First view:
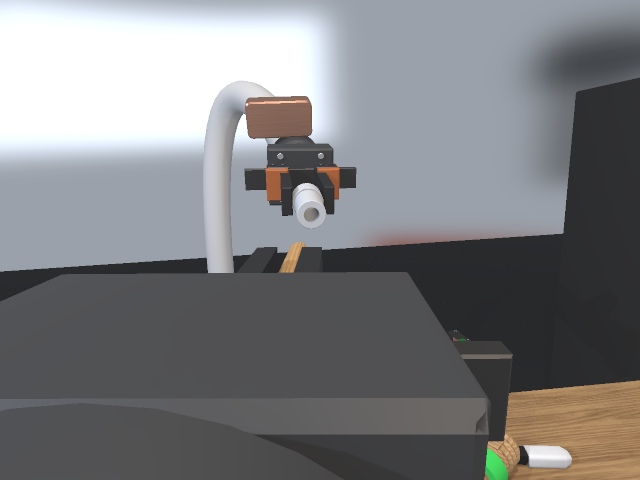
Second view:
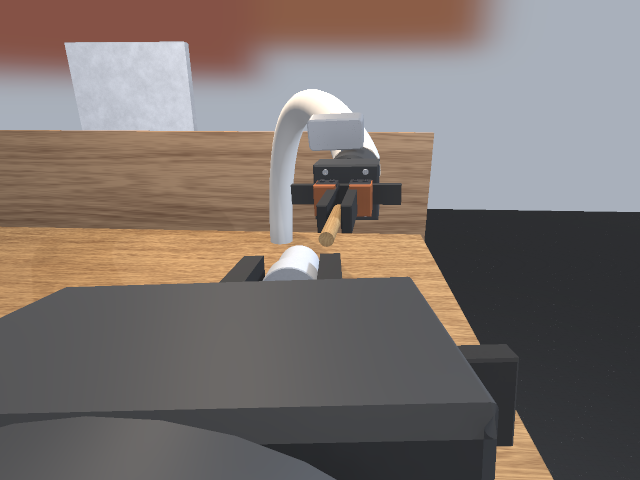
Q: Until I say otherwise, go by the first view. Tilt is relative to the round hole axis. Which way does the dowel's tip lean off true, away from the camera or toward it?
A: Away
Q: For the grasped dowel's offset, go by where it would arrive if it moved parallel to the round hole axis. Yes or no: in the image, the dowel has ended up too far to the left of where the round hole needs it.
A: Yes
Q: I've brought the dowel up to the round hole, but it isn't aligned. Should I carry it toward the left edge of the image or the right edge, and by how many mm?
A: The right edge, 10.7 mm
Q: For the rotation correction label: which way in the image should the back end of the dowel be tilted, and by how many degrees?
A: Right, 6°
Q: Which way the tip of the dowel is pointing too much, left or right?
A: It points too much to the right.
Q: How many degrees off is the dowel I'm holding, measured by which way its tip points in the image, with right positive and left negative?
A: 6°
